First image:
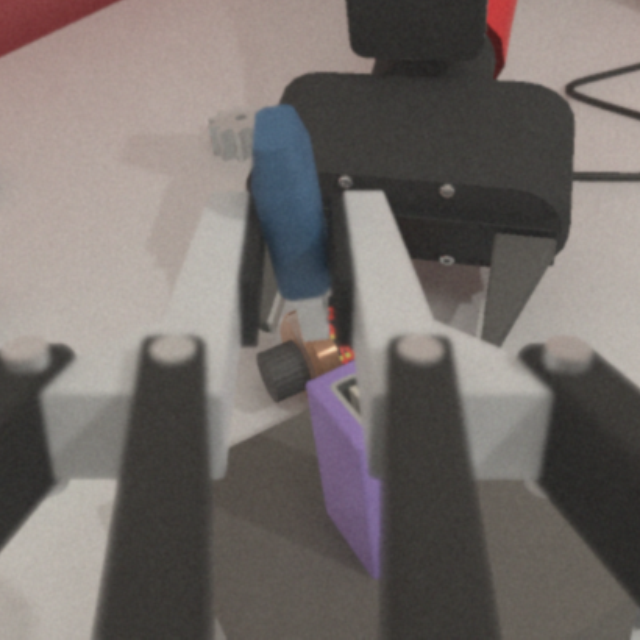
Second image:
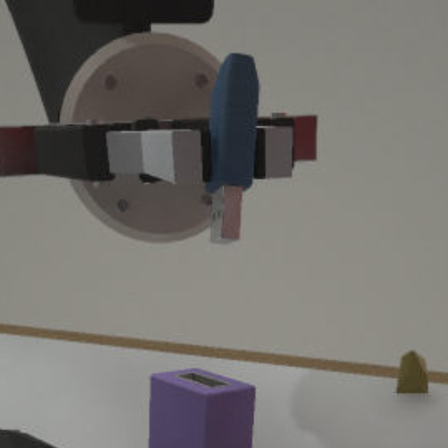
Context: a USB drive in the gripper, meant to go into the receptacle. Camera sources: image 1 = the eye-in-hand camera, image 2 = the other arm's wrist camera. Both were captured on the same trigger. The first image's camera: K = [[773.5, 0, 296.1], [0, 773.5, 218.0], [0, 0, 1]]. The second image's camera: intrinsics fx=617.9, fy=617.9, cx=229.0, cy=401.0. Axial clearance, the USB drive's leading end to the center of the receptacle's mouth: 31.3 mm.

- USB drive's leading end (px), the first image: (316, 315)
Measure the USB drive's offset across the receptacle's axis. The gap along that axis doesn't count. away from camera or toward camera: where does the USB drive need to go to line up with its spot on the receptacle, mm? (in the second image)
toward camera, 10.9 mm
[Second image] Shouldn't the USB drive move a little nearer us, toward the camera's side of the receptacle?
Yes
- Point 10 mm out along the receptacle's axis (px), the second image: (204, 337)
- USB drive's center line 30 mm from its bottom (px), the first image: (285, 179)
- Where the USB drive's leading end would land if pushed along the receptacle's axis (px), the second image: (217, 370)
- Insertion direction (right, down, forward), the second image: [-0.06, 0.96, 0.26]
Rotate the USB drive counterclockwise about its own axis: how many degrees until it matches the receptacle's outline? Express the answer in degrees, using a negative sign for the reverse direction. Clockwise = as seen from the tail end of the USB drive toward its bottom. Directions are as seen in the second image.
+29
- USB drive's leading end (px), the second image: (224, 241)
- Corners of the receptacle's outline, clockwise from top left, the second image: (177, 375), (193, 373), (228, 384), (211, 387)
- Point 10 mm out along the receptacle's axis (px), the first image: (356, 363)
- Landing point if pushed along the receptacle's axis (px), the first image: (333, 438)
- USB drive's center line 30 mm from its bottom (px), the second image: (233, 108)
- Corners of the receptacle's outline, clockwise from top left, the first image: (334, 386), (355, 376), (387, 412), (366, 423)
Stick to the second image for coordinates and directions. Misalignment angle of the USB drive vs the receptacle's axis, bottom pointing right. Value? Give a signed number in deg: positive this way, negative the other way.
-1
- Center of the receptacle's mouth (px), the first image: (360, 399)
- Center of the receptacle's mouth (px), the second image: (202, 379)
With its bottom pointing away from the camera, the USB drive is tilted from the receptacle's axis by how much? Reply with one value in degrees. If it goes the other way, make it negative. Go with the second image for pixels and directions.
-7
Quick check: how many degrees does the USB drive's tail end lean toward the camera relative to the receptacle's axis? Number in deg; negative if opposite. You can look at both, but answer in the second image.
-7
